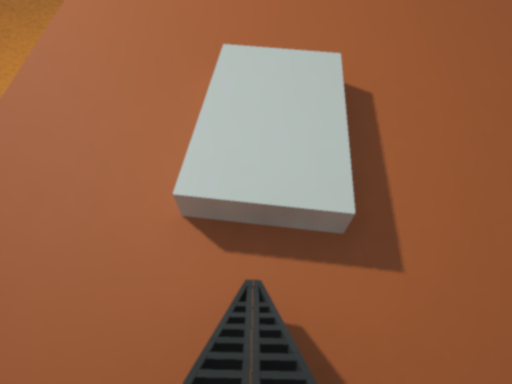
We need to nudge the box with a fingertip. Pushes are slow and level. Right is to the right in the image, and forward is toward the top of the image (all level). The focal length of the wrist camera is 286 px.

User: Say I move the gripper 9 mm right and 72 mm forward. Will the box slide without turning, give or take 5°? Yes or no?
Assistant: Yes

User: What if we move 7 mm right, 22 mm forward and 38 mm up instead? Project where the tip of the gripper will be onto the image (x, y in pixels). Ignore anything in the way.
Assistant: (271, 206)

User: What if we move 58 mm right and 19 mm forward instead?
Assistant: (369, 250)

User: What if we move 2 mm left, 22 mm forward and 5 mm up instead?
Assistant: (248, 239)
